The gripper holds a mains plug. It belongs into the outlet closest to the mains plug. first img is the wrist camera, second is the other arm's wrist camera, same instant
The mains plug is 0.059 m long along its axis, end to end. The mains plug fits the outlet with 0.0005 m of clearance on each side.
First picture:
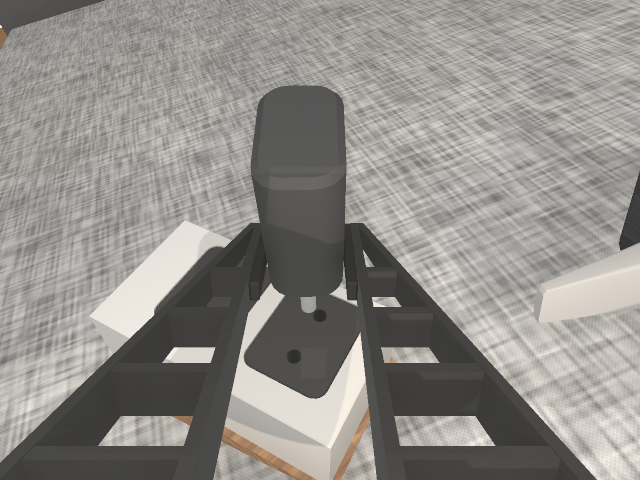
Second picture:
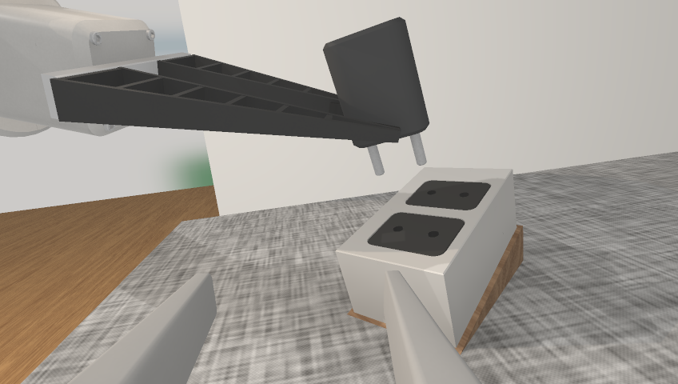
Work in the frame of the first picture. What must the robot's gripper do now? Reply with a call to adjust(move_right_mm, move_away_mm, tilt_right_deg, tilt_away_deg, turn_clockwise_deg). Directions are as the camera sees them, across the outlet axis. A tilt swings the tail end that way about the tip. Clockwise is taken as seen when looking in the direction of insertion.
adjust(-1.2, 0.8, 1, 4, 28)

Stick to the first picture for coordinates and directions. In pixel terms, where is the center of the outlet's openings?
(307,335)

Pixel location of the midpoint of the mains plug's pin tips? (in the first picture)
(309,280)

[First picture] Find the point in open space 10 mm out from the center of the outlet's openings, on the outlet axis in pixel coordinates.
(306,320)

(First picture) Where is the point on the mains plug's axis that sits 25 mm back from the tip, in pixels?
(305,229)

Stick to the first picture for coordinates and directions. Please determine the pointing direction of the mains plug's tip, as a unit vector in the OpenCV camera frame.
[0.02, 0.61, 0.79]

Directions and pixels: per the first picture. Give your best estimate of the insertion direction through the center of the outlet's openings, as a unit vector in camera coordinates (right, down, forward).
[0.00, 0.66, 0.75]

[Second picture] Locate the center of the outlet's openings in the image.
(415,231)

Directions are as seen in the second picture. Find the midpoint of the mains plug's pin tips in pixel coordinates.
(400,169)

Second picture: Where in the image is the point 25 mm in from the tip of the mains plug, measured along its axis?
(386,115)

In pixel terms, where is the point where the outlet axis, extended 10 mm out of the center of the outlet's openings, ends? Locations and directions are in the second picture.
(411,213)

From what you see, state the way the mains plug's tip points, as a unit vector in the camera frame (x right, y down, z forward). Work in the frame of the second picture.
[0.31, 0.88, 0.35]

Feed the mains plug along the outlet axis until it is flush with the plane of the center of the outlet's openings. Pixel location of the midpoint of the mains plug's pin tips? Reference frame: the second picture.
(413,232)

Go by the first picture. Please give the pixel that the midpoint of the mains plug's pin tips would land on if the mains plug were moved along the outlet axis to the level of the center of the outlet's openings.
(310,337)

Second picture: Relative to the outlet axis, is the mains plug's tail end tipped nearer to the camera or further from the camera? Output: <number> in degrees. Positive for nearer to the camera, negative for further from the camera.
-1.4
